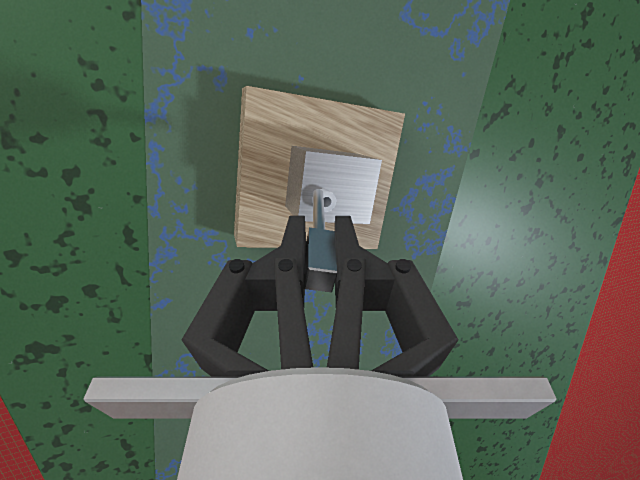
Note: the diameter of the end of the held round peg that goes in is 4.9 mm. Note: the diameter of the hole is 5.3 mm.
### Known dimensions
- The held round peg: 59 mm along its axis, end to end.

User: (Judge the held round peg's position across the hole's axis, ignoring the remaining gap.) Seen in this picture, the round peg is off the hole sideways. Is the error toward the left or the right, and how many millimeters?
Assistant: Toward the left, 5.5 mm
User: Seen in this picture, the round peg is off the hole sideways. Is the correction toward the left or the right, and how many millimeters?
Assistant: Toward the right, 5.5 mm
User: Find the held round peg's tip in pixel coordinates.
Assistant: (318, 193)
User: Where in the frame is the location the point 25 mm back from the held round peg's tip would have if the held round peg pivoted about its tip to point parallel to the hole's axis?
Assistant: (337, 207)
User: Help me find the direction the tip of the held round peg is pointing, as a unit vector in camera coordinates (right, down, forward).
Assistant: [-0.02, -0.59, 0.81]
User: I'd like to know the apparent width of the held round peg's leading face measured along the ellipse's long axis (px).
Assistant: 10
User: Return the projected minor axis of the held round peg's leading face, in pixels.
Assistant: 9
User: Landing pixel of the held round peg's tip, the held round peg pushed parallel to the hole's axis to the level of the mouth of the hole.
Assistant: (315, 191)
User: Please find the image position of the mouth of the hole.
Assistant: (326, 202)
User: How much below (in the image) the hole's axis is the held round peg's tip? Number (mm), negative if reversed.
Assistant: -5.6
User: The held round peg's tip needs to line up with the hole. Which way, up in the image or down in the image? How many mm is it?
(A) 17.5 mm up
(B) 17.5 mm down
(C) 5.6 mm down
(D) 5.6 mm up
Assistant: C
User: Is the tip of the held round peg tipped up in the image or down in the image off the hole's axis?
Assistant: Up
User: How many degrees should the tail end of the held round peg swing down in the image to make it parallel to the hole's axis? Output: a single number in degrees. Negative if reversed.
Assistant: -15
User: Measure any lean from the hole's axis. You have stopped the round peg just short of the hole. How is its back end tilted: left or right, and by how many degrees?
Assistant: Left, 17°
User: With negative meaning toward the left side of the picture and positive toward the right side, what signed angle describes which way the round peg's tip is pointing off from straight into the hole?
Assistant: +17°
